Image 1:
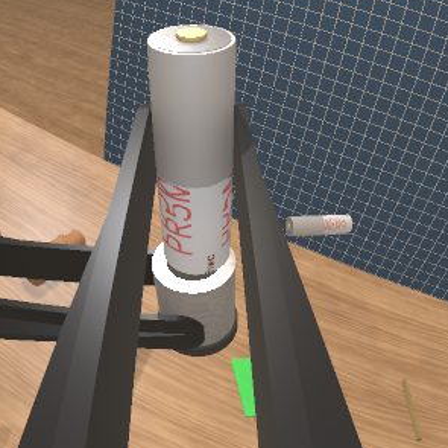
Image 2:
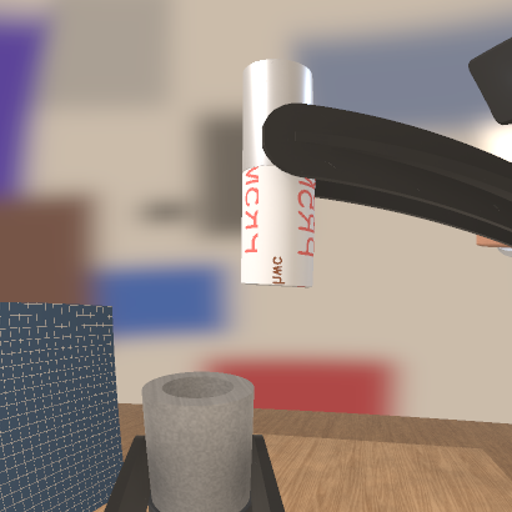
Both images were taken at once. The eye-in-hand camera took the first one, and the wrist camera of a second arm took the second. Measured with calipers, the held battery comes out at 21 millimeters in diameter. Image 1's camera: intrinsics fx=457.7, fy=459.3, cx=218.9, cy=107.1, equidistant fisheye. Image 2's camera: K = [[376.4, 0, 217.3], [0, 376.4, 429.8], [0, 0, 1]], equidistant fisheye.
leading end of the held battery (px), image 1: (197, 250)
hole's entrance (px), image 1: (193, 260)
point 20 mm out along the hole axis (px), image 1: (191, 224)
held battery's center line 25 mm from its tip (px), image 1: (195, 189)
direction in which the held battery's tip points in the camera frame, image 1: [-0.01, 0.88, 0.48]
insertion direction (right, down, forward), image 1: [0.01, 0.88, 0.47]
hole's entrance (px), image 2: (197, 386)
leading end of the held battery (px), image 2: (276, 285)
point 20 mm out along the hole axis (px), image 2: (196, 319)
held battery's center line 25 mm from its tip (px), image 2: (278, 203)
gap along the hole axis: 29.8 mm
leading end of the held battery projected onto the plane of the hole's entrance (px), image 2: (273, 381)
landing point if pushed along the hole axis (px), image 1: (200, 307)
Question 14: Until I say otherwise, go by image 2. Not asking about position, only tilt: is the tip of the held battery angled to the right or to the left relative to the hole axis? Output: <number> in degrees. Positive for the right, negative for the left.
-1
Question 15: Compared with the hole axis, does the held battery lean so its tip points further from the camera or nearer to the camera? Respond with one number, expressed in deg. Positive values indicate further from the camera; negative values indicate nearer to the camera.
-1
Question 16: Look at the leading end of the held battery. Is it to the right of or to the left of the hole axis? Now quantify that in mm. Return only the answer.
right, 22.9 mm
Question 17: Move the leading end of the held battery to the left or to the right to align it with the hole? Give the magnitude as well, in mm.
left, 22.9 mm
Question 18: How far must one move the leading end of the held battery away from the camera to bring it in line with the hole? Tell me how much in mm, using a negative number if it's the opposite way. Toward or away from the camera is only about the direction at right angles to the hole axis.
-5.8
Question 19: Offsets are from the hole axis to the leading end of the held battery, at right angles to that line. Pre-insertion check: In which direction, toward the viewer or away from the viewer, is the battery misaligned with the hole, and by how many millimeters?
Away from the viewer, 5.8 mm
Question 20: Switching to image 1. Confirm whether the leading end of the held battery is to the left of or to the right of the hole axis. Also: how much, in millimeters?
right, 1.4 mm
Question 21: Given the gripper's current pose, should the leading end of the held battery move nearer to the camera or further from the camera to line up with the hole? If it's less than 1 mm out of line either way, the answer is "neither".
further
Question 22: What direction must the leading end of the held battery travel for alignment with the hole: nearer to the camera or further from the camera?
further
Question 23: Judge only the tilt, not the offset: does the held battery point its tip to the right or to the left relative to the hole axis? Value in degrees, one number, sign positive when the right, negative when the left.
-1
